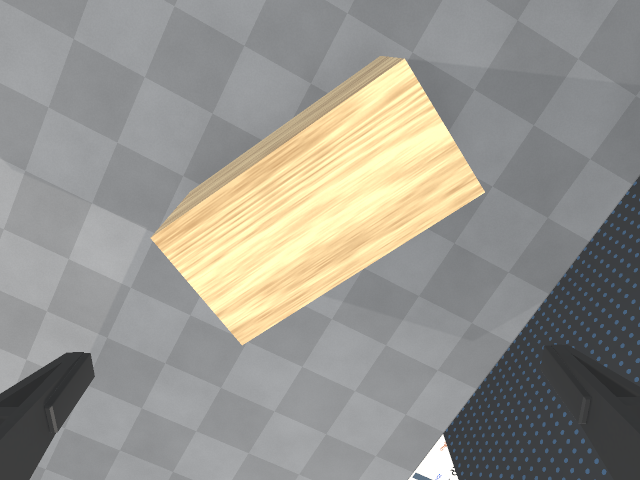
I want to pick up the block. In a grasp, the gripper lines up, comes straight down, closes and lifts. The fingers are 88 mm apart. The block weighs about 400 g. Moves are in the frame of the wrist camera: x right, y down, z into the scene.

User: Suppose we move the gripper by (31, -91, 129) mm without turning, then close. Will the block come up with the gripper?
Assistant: No.

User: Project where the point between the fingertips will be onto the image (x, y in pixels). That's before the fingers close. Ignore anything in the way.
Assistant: (389, 86)

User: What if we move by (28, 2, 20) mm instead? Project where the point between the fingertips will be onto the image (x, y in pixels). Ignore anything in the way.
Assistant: (437, 348)

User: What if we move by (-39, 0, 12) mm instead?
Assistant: (138, 348)
